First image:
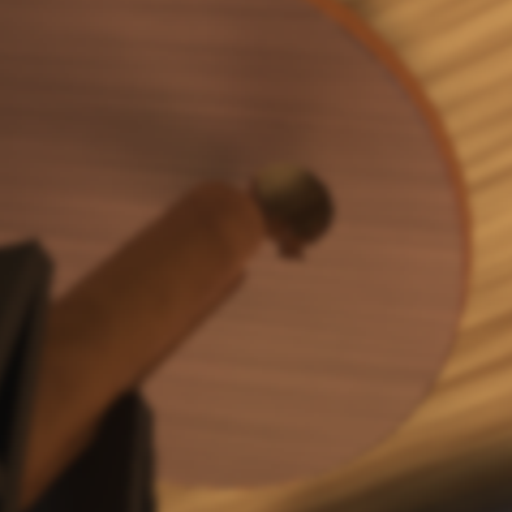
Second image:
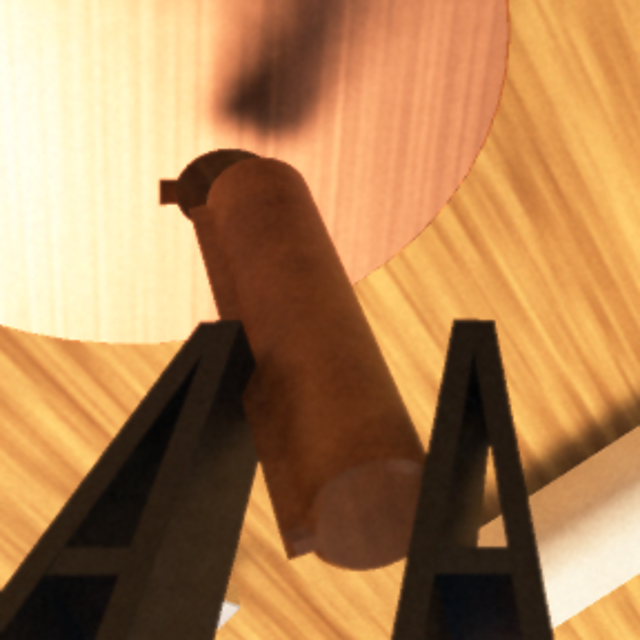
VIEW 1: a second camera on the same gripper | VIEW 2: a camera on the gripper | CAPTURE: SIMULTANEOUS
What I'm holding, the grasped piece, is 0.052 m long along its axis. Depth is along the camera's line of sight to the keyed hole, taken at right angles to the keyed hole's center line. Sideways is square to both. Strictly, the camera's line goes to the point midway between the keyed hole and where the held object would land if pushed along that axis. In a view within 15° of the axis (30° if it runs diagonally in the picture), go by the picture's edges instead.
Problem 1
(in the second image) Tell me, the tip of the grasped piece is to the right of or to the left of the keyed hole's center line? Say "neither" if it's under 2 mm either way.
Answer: right
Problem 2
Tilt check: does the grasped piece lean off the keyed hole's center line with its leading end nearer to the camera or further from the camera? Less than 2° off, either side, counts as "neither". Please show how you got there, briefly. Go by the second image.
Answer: Leading end at [258, 199]
50 mm back along its center line: [372, 505]
If it were straight, that would be at [338, 572]
The difference has a component of 53.0 px nearer to the camera
At about 9.32 px/mm, that's 53.0 / 9.32 = 5.7 mm
Its rear end leans asin(5.7 / 50) = 7° that way, so its leading end points further from the camera
Final answer: further
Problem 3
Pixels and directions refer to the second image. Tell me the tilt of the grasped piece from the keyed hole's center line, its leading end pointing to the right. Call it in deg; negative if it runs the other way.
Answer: -4
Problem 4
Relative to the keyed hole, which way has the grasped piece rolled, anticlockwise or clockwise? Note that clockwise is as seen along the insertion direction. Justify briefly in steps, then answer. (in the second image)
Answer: Across its leading end, its midline runs from [205, 213] to [309, 186]
Matched to the keyed hole, that would run from [204, 201] to [310, 197]
So it's rolled about 15° anticlockwise
Final answer: anticlockwise
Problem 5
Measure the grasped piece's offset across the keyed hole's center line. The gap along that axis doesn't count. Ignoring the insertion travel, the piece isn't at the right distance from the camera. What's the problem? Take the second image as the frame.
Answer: It's too close to the camera.
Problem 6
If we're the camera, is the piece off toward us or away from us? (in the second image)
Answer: toward us
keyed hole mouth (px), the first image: [289, 206]
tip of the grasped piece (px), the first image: [224, 221]
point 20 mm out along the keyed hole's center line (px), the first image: [236, 291]
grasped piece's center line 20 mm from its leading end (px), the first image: [134, 302]
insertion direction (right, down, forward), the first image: [0.21, -0.43, 0.88]
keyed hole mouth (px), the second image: [228, 190]
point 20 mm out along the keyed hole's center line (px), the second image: [249, 305]
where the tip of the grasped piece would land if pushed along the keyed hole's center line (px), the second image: [248, 152]
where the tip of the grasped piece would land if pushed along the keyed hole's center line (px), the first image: [248, 187]
